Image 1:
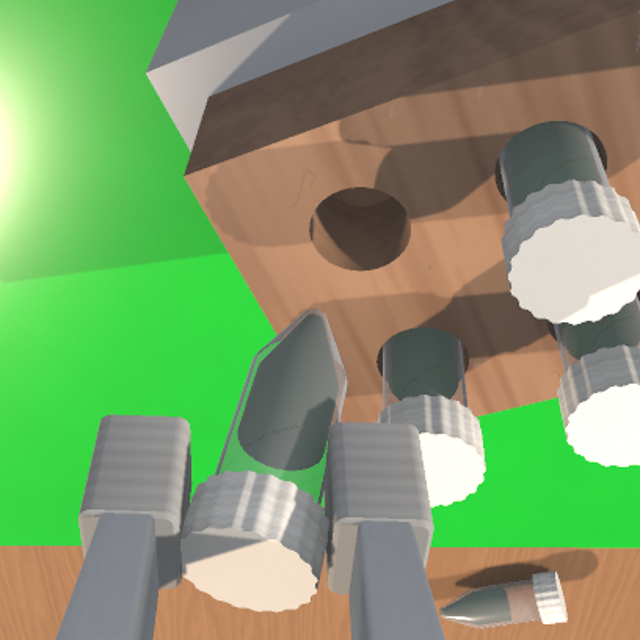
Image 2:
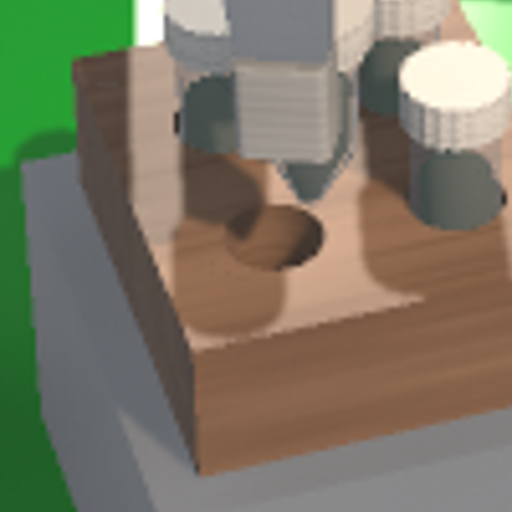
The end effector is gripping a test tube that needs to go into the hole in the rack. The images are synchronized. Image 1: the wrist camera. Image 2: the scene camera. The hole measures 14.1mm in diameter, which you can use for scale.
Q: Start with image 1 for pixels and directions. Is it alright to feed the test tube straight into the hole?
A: No. Swing the test tube's back end 7.5° to the right and 3.5° nearer to the camera, pivoting on its tip. Move the test tube 5.4 mm to the right and 5.9 mm nearer to the camera. Then slide it straight in.
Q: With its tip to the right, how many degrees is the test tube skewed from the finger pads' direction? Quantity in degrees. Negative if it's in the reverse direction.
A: 11.8
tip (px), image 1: (315, 316)
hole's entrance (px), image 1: (360, 230)
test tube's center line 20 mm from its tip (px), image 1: (283, 432)
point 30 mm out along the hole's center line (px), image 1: (355, 382)
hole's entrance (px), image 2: (274, 236)
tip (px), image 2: (308, 198)
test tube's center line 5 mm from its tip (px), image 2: (309, 173)
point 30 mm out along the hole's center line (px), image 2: (268, 66)
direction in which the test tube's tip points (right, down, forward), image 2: [-0.04, 0.71, 0.71]
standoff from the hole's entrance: 12.0 mm
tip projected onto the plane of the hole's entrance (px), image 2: (311, 265)
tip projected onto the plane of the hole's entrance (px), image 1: (319, 262)
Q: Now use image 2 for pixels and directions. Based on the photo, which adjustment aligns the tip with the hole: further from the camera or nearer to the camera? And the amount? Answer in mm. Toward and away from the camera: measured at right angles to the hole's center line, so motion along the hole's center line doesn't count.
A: 6.3 mm further
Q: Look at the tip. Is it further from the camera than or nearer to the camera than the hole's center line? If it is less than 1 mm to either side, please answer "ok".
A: nearer
